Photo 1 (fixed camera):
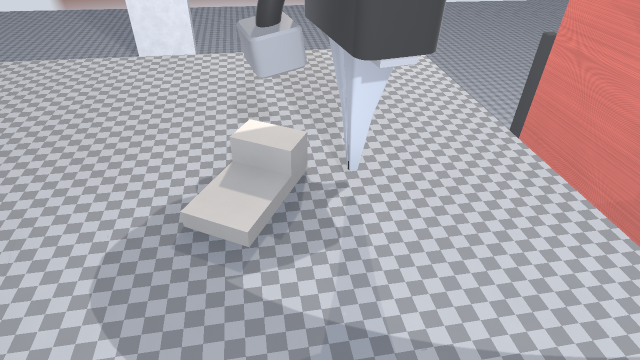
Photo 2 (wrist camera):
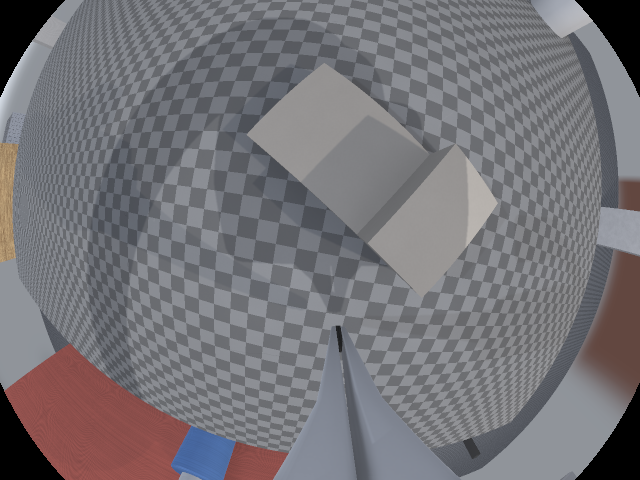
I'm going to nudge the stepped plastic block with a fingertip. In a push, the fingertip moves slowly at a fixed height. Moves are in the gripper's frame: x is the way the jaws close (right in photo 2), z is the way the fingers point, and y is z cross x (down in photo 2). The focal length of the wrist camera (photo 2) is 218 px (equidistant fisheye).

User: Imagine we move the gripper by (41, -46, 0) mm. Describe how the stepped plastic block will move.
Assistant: It slides, and turns counterclockwise by about 25° (seen from above).

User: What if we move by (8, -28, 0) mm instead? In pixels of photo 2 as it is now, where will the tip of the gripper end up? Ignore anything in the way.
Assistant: (357, 280)
